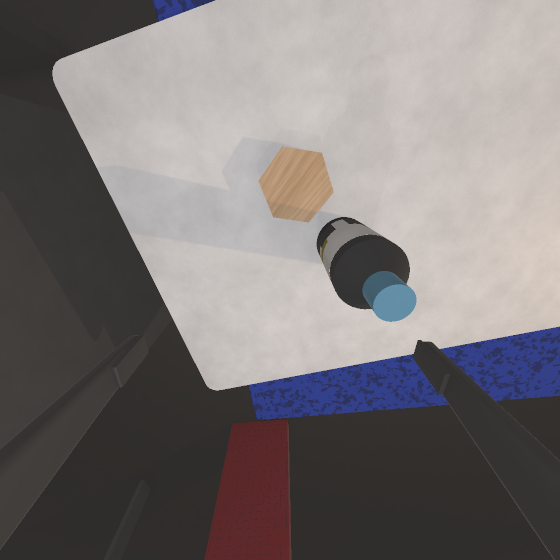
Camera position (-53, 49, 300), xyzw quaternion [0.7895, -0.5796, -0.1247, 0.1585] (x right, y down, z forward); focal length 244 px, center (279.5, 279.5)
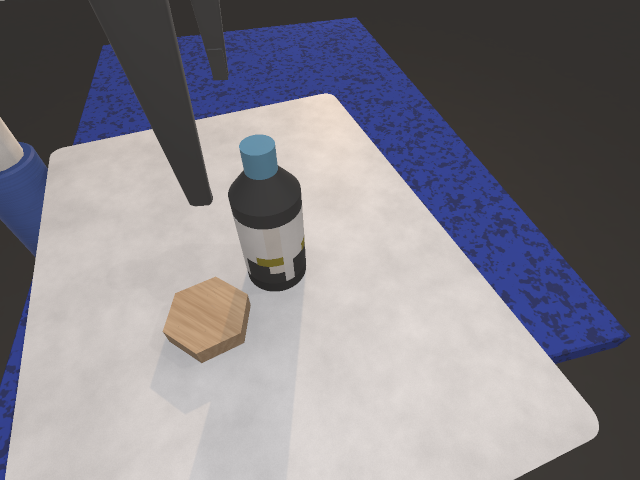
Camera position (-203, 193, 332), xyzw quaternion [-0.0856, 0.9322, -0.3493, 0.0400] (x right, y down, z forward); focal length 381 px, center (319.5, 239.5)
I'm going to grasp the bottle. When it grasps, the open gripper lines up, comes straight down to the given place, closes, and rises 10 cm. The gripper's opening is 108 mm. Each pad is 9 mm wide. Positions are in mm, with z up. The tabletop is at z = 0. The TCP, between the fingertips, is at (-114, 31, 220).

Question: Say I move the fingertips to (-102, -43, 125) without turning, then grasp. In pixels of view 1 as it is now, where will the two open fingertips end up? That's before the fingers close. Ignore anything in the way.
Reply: (306, 277) and (445, 279)

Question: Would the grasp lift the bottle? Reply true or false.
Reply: true

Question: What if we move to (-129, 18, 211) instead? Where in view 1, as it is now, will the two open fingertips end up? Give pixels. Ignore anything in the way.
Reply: (181, 360) and (411, 365)
